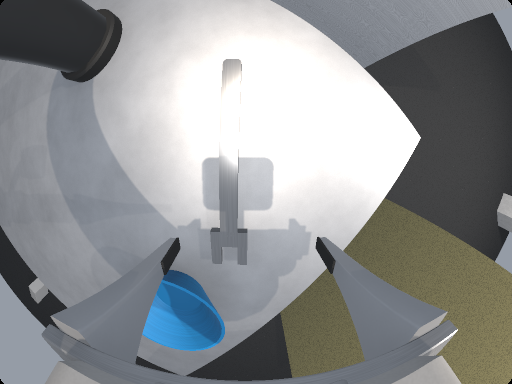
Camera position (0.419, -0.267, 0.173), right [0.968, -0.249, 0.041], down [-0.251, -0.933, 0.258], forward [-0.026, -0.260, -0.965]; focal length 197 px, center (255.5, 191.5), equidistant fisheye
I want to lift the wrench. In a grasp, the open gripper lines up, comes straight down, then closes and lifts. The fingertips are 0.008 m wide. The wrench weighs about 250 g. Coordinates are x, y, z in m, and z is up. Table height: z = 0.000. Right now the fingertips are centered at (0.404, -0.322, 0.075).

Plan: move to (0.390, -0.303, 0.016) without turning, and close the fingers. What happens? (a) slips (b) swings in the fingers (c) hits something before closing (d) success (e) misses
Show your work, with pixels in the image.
Open fingertips: (178, 192) and (272, 192)
Their height above the table: 0.016 m
Way in: clear.
Between the pads: nothing. They close 0.007 m short of it.
Answer: e

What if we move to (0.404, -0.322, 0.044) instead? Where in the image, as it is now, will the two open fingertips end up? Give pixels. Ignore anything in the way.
(193, 221) and (302, 221)

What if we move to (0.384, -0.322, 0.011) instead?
(182, 212) and (271, 212)
